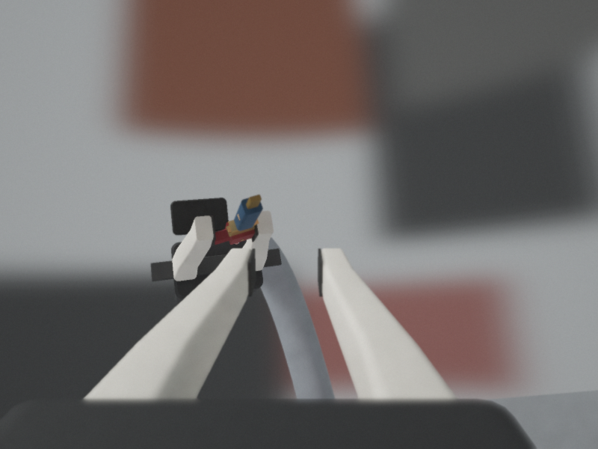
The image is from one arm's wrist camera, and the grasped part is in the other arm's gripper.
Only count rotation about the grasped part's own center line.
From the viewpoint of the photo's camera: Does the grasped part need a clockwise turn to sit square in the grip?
Yes
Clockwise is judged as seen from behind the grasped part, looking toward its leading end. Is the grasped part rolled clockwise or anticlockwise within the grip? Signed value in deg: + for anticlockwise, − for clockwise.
-11
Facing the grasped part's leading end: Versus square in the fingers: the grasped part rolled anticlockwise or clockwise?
Anticlockwise
